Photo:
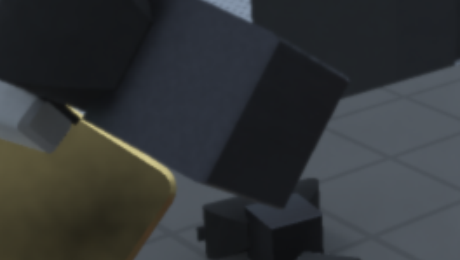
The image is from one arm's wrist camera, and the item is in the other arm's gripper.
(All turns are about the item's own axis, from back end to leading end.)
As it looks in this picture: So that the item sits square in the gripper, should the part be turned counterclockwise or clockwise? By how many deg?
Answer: Clockwise, 14.1°
